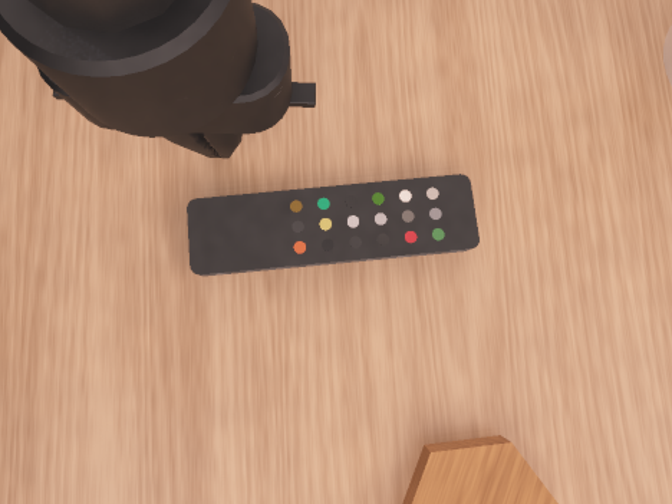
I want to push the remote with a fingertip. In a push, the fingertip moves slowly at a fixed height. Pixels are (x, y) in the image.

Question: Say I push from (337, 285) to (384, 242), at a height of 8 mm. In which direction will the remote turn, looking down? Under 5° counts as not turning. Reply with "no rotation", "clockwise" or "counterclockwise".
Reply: counterclockwise
